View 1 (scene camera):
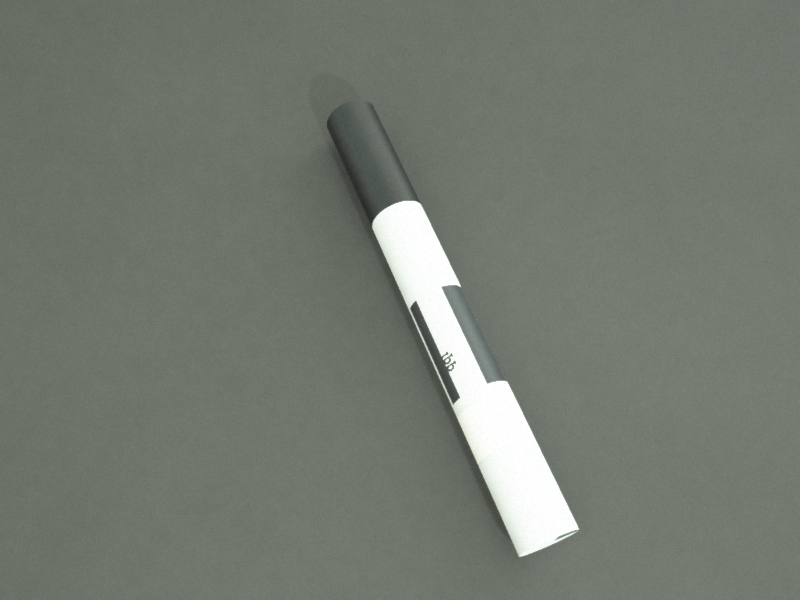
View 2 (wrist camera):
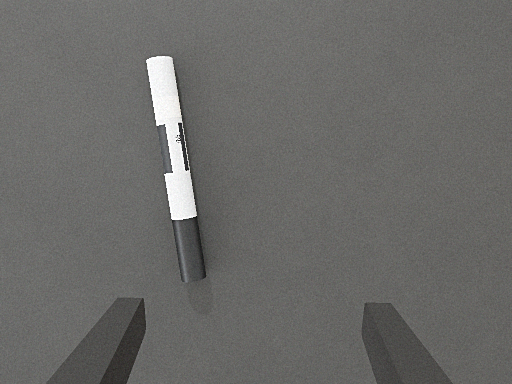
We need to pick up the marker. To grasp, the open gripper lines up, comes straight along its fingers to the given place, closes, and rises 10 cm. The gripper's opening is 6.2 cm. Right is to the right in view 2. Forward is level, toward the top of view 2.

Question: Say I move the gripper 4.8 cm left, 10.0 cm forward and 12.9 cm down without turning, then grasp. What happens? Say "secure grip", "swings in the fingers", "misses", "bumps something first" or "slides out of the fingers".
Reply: misses
